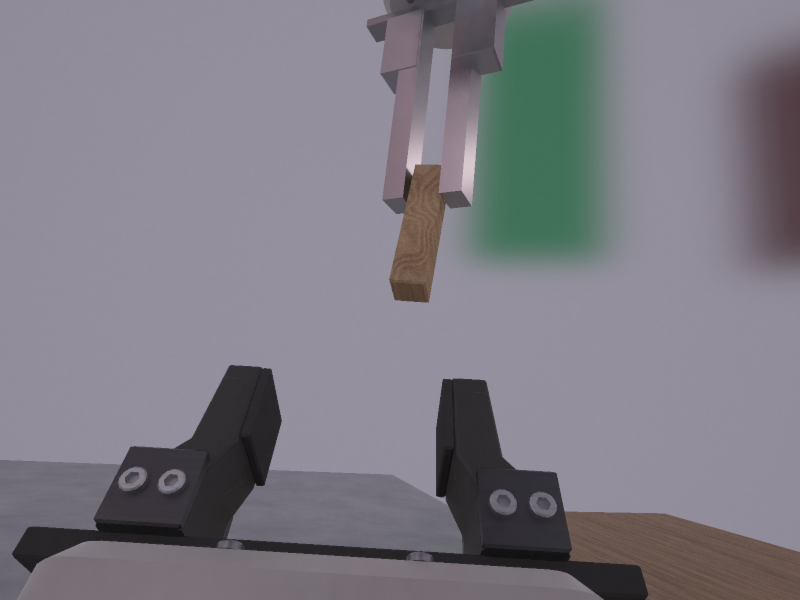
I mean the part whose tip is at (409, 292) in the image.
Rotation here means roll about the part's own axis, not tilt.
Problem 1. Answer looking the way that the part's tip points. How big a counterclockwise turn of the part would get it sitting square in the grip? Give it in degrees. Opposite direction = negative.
-13.9
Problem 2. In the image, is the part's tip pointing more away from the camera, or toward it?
toward
